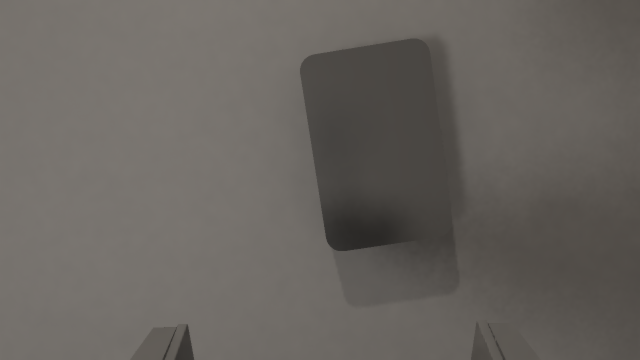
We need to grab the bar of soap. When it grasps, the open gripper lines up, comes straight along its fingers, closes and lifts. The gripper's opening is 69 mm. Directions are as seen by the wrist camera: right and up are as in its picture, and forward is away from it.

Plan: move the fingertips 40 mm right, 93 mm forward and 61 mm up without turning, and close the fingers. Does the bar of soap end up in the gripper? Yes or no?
No

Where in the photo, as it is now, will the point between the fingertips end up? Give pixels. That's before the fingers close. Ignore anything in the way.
(417, 132)

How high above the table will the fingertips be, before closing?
9 mm
